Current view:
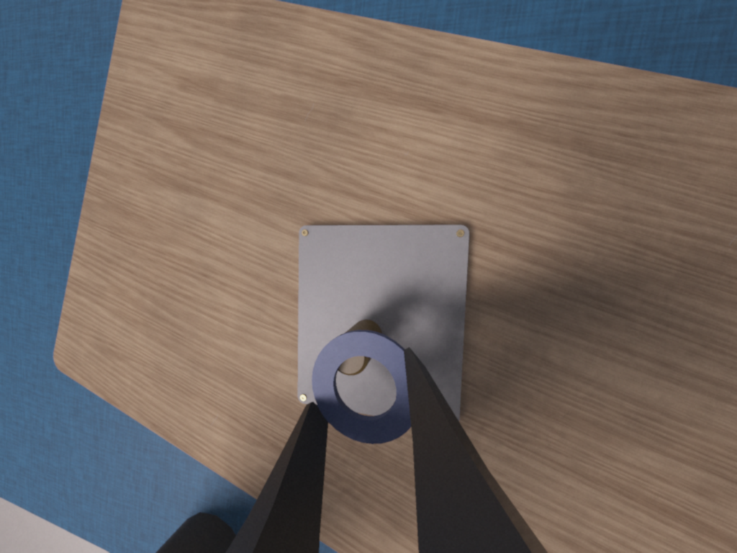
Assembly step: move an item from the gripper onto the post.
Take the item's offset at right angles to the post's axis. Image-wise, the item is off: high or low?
Low
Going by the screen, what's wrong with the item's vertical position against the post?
It's low
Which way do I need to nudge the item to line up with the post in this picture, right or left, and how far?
Left, 11.0 mm
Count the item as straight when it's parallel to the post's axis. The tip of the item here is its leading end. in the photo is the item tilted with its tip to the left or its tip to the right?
right
